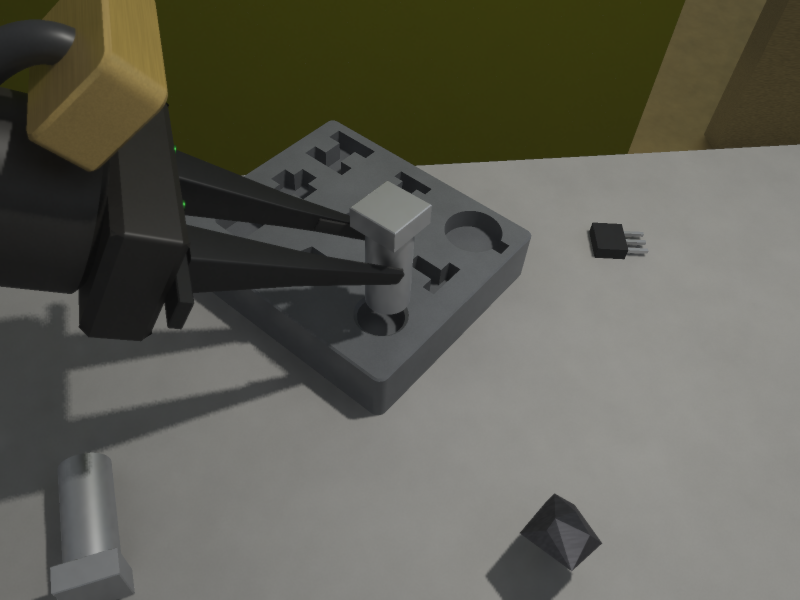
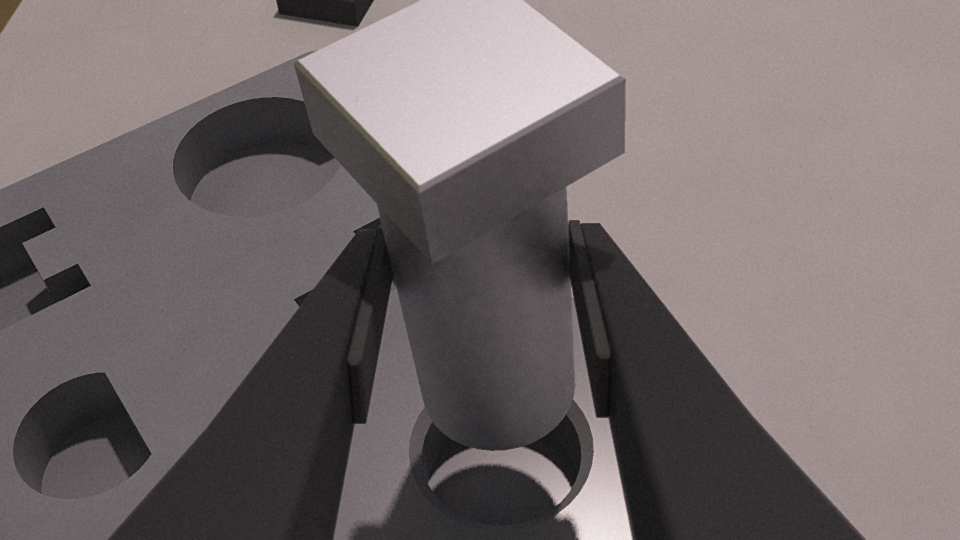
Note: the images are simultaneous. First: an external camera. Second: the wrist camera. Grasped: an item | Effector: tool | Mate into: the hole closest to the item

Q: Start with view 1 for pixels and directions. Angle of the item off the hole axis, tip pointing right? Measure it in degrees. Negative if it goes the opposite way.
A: 1

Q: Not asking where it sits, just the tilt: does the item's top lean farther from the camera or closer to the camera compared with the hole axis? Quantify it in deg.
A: farther, 3°

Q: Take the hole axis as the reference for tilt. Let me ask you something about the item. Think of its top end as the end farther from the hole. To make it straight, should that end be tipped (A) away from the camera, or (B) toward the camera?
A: B

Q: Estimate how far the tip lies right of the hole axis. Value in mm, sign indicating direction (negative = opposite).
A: 3.0

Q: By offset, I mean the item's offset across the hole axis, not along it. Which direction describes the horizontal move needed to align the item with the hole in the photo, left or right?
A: Left

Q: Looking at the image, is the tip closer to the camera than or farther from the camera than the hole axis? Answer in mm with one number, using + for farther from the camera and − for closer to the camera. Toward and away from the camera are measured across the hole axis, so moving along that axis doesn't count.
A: 1.0

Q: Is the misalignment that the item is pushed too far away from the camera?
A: Yes
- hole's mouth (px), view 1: (381, 314)
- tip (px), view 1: (387, 297)
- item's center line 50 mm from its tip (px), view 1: (390, 229)
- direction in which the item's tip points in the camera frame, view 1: [-0.04, 0.67, 0.74]
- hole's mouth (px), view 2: (501, 446)
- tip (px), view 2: (498, 383)
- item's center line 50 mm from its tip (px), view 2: (467, 160)
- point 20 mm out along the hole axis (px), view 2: (497, 378)
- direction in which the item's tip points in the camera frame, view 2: [0.09, 0.64, 0.76]
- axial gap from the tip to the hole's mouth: 13.9 mm
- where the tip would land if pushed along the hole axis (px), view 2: (500, 430)
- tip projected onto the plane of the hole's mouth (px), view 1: (386, 313)
